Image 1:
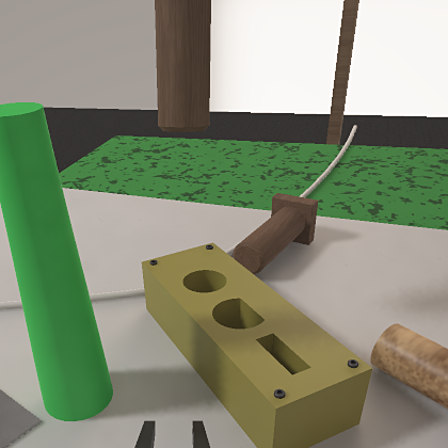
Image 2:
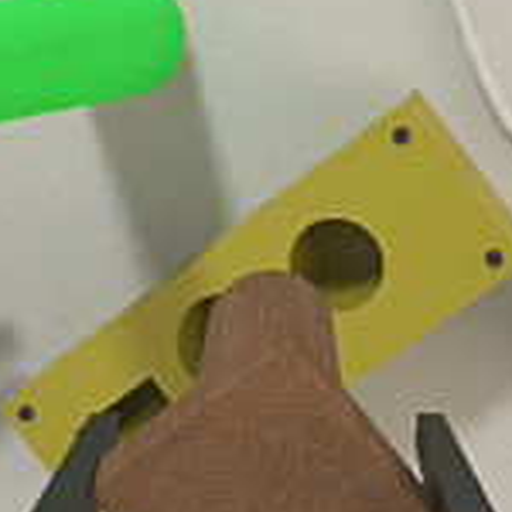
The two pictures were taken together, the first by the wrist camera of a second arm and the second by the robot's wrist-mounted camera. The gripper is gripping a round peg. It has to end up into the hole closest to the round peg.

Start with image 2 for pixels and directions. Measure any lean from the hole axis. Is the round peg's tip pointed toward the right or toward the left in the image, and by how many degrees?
Toward the left, 11°

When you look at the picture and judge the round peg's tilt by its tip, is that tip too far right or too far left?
The tip is too far left.

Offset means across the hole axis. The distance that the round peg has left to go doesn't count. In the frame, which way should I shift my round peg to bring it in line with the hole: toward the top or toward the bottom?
bottom

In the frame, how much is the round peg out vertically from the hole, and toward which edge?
7.9 mm, toward the top edge
